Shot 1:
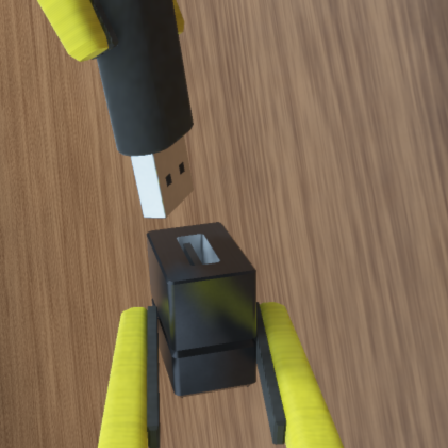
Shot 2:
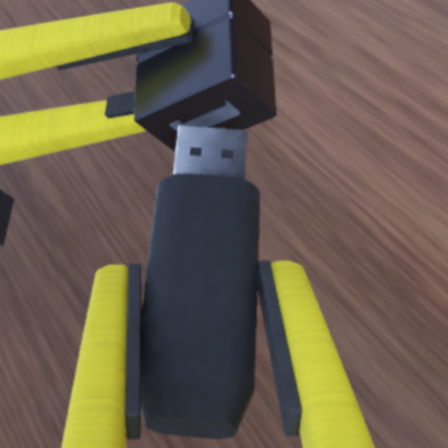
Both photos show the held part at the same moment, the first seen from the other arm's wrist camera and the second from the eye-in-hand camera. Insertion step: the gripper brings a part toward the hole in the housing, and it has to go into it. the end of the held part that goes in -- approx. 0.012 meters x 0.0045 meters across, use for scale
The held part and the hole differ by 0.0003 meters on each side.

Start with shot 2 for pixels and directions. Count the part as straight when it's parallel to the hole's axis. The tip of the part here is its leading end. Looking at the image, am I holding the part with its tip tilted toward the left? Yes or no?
No

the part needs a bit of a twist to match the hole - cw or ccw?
ccw

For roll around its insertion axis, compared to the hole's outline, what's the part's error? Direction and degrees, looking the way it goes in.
Clockwise 37°

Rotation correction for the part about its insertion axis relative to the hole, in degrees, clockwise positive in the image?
-37

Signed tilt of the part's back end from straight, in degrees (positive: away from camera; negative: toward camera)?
-6°

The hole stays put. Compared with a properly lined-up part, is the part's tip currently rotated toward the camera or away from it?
The tip is rotated 6° away from the camera.

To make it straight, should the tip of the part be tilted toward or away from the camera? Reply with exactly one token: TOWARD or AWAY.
TOWARD

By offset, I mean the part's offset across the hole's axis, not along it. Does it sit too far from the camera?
No.

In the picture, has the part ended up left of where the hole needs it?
No
